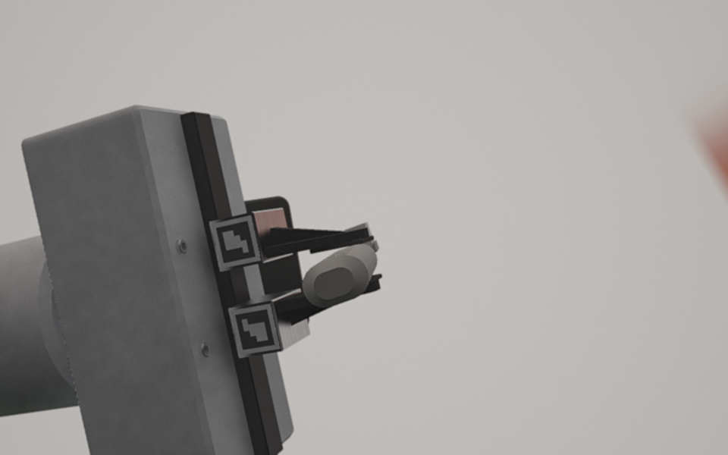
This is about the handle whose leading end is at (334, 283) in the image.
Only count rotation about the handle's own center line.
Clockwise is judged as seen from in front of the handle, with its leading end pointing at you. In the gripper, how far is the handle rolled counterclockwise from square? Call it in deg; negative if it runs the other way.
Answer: 8
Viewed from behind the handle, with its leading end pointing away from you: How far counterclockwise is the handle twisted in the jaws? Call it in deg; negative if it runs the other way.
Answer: -8
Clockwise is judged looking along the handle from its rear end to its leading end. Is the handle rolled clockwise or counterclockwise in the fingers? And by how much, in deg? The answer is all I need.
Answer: clockwise, 8°
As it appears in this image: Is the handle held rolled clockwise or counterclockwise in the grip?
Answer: counterclockwise
